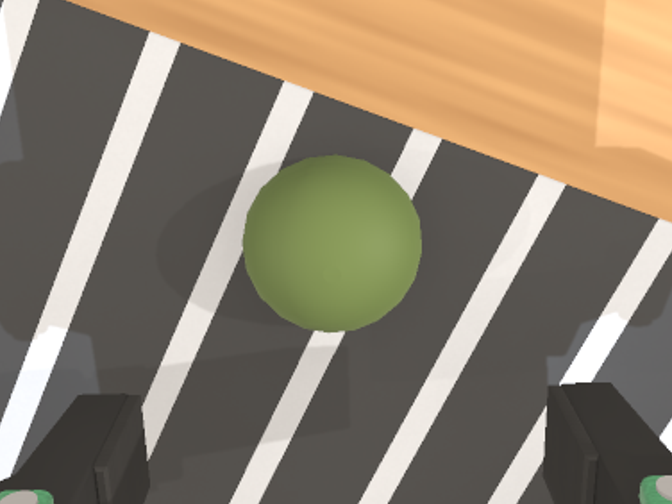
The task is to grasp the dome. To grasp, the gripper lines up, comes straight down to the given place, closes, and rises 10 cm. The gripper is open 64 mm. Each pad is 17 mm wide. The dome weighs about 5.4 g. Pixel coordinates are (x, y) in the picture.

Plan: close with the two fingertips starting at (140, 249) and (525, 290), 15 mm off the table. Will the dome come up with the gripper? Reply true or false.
false
